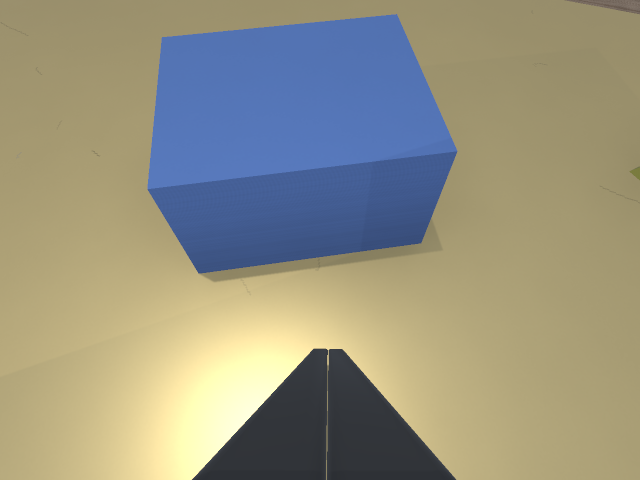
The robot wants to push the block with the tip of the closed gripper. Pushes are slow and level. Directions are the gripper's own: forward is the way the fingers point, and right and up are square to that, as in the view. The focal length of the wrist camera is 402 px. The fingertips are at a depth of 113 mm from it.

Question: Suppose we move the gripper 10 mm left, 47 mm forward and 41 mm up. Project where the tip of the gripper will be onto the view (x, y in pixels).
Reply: (301, 184)

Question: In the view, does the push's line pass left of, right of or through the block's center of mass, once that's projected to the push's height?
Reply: Through it

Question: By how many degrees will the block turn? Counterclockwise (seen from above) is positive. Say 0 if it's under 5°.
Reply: 0
